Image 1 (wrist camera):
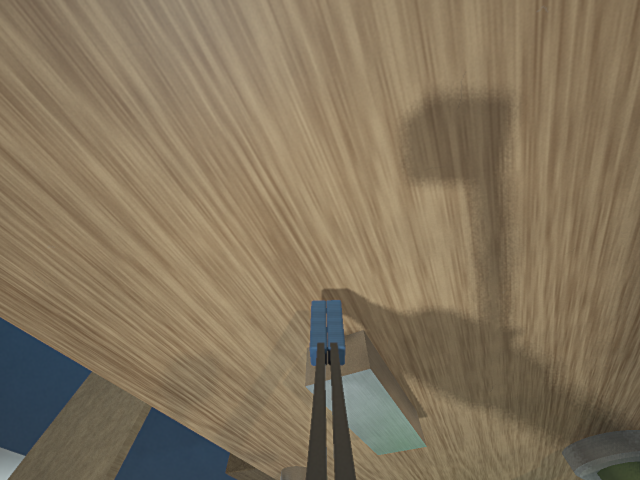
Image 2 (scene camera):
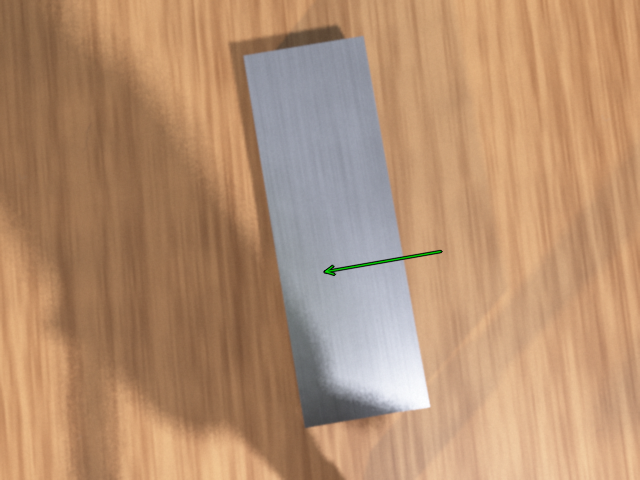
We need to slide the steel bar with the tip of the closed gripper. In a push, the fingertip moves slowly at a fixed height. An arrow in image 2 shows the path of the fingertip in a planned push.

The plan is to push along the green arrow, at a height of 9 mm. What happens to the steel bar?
It slides, and turns clockwise by about 25° (seen from above).

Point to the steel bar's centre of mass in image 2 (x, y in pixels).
[333, 231]
